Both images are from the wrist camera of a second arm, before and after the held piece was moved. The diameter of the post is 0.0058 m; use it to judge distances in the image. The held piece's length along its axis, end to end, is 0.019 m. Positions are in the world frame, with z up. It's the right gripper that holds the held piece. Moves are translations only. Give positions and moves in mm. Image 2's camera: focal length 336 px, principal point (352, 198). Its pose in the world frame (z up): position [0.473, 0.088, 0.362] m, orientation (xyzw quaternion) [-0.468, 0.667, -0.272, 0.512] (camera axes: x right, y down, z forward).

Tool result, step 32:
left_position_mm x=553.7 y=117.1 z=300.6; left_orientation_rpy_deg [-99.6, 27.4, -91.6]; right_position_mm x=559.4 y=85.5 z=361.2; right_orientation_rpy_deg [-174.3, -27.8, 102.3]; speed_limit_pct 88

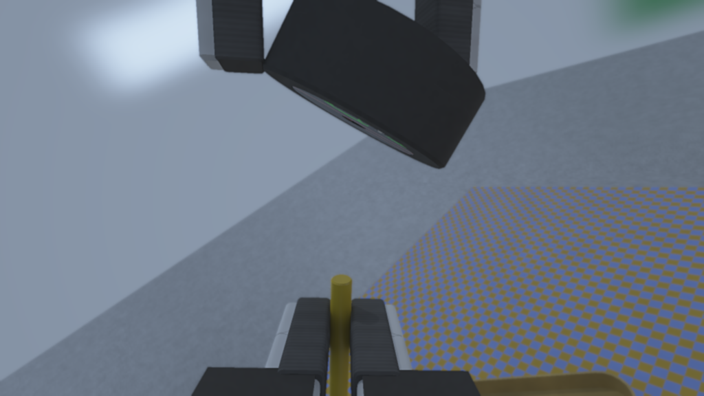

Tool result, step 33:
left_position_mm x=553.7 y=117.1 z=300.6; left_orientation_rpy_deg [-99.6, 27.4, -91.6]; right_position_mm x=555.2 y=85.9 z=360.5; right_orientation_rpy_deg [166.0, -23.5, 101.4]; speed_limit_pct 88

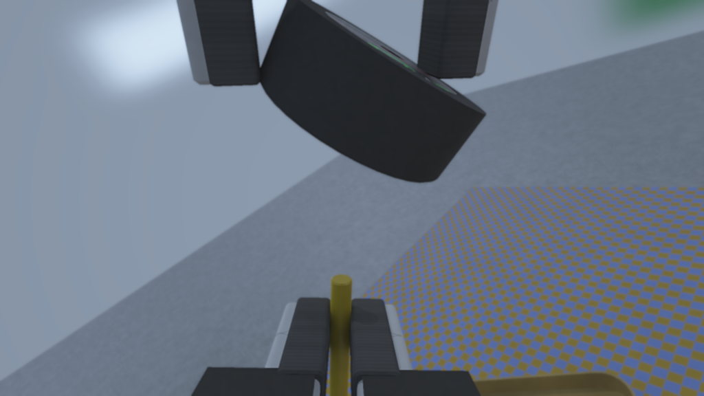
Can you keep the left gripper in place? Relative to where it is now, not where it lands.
x=0.0 y=0.0 z=0.0
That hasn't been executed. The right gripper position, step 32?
x=559.4 y=85.5 z=361.2
